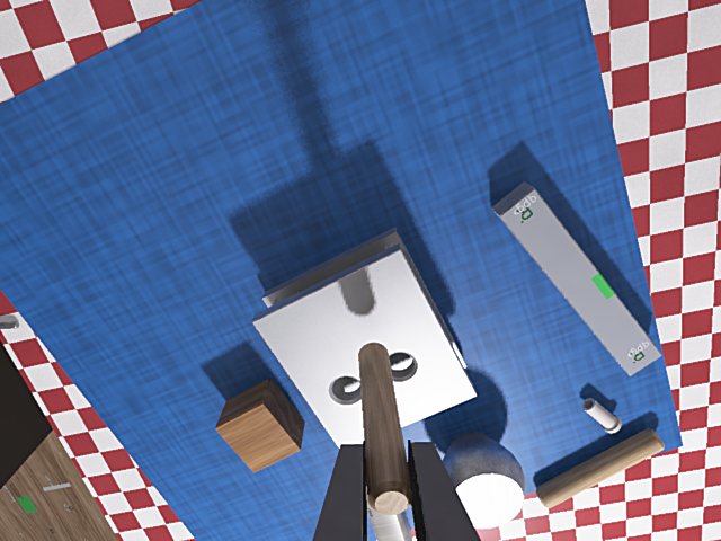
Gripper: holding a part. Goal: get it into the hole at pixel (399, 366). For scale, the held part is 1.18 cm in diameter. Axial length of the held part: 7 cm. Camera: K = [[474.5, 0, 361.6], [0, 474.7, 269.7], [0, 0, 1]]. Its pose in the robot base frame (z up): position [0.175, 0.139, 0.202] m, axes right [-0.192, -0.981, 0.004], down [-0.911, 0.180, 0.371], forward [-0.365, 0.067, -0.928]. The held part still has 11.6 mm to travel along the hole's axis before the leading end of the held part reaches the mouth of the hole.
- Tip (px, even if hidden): (373, 352)
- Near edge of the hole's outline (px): (398, 354)
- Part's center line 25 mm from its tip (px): (377, 393)
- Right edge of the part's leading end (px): (383, 351)
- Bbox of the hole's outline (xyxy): [384, 354, 414, 379]
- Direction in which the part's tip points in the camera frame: [-0.05, -0.39, 0.92]
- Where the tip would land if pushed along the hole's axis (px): (372, 337)
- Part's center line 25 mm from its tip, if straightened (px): (374, 391)
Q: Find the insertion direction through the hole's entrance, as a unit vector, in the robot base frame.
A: [0.00, 0.00, -1.00]
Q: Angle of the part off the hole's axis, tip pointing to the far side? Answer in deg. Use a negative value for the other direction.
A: -1.3
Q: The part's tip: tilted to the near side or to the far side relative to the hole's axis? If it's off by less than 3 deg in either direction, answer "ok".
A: ok
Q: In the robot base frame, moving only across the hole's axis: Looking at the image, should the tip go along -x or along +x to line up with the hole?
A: -x
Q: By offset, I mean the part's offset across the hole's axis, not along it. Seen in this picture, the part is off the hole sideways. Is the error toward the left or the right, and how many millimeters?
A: Toward the left, 10 mm
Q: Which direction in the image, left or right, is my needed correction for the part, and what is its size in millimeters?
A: Right, 10 mm
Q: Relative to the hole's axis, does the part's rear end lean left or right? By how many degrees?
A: 2.2 deg right
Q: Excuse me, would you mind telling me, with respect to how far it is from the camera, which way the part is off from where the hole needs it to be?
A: Too near the camera
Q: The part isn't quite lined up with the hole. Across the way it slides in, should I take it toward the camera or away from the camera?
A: away
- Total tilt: 2.6 deg
